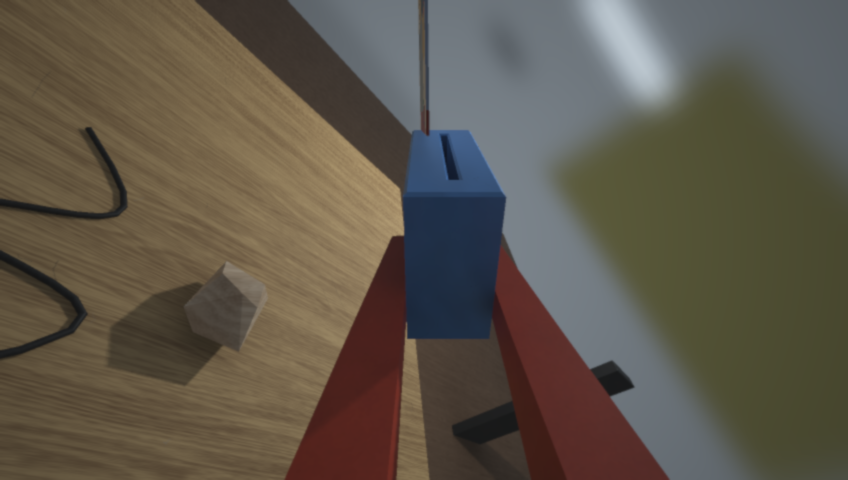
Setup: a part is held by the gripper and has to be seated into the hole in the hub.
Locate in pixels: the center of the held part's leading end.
[424, 132]
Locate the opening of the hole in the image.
[448, 151]
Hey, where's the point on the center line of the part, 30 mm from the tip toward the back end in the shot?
[422, 34]
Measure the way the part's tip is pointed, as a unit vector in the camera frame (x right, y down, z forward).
[0.02, 0.94, 0.33]
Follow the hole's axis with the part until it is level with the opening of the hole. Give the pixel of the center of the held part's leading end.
[424, 145]
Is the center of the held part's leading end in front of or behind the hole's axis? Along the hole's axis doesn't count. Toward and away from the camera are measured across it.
behind
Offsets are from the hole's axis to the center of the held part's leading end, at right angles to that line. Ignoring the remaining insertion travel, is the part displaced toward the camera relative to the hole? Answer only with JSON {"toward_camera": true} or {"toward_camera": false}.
{"toward_camera": false}
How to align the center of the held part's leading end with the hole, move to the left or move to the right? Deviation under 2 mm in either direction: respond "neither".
right
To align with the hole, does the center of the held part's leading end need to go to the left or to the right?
right
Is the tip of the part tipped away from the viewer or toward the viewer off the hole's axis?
toward
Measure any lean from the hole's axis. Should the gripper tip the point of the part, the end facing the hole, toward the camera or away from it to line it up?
Away from it
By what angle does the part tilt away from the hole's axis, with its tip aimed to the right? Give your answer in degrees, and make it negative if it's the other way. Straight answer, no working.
1
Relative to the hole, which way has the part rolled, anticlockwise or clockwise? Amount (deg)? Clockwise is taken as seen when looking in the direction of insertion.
anticlockwise, 2°
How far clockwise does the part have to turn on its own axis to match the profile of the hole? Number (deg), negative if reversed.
2
